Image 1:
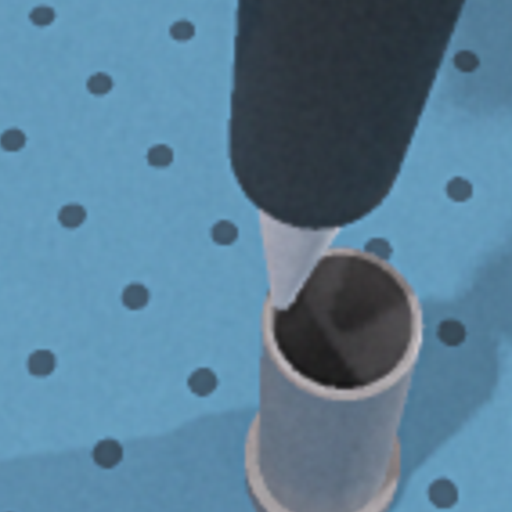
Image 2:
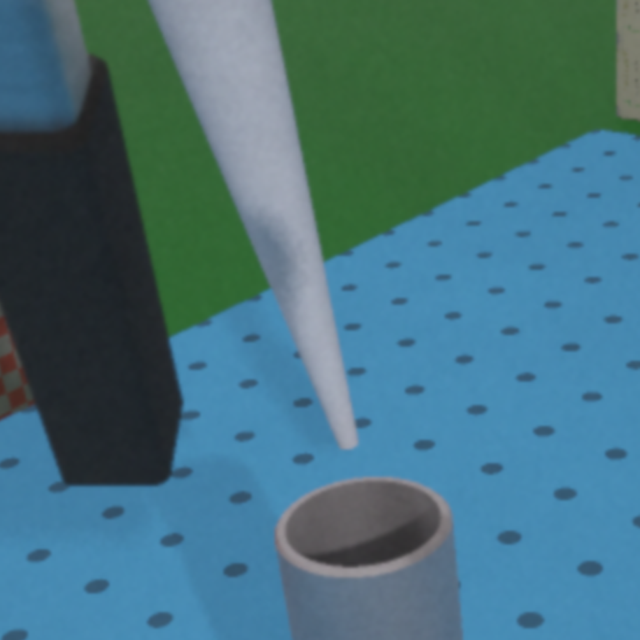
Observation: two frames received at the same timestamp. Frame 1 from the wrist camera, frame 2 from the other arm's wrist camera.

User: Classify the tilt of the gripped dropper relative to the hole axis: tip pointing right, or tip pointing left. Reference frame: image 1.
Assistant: left
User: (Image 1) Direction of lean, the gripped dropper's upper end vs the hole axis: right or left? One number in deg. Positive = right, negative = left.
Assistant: 2.8
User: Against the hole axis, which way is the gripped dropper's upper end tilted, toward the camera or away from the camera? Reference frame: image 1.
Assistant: toward
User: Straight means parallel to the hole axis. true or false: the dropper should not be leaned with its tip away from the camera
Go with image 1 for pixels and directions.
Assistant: true
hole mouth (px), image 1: (342, 320)
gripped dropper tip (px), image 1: (281, 299)
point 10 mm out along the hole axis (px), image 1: (346, 288)
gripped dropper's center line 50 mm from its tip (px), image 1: (311, 163)
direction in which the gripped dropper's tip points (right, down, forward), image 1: [-0.05, 0.43, 0.90]
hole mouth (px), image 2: (363, 521)
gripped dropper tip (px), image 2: (348, 443)
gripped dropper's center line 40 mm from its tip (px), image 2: (243, 103)
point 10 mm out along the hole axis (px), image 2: (352, 443)
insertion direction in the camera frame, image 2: [0.08, 0.85, 0.53]
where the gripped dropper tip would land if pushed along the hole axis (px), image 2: (354, 487)
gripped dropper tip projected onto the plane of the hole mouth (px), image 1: (280, 318)
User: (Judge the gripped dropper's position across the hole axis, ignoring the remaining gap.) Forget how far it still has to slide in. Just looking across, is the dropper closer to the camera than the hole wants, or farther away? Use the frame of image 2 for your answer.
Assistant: farther away
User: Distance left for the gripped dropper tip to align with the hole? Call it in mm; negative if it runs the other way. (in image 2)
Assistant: -0.5
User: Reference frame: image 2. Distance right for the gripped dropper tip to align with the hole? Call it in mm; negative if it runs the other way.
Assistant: 0.5
